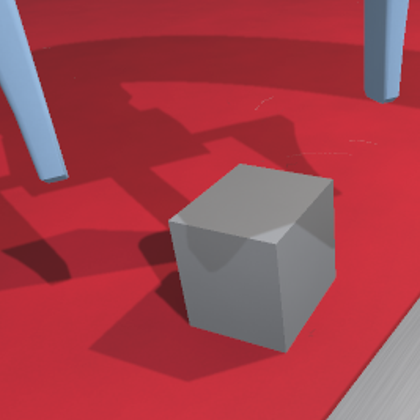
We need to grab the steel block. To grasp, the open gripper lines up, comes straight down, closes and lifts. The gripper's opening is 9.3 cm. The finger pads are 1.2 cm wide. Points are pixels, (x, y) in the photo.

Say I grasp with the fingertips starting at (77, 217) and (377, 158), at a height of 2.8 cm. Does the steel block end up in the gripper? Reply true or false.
false
